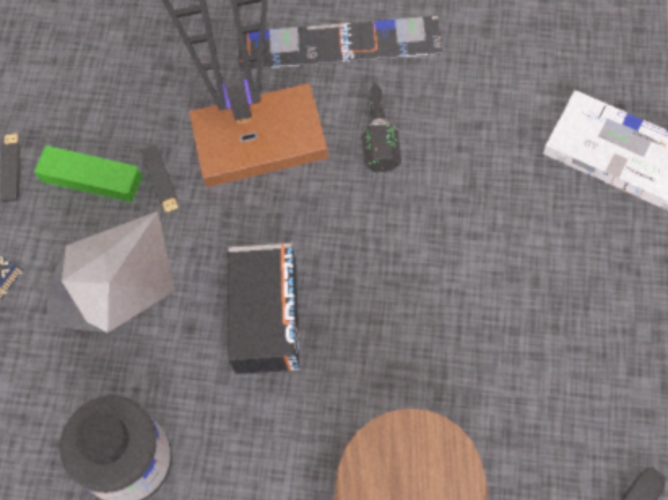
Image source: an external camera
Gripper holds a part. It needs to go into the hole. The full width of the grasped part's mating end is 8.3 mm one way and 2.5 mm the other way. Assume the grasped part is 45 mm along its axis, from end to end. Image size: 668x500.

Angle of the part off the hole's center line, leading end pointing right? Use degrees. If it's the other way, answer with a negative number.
0

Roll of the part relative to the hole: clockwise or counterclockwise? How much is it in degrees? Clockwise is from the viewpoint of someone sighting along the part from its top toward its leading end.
Hard to tell from this view: somewhere between 18 degrees clockwise and 14 degrees counterclockwise. A closer look or another angle would help.

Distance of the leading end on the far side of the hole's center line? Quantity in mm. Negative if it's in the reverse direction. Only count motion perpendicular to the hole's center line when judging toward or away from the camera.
2.3
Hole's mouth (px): (248, 137)
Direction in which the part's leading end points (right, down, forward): [0.01, 0.45, 0.89]
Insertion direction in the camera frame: [0.01, 0.45, 0.89]
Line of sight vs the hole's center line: 29 degrees
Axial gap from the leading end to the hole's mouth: 16.3 mm
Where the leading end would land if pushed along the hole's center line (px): (248, 133)
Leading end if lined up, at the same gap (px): (245, 124)
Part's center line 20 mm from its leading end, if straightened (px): (239, 104)
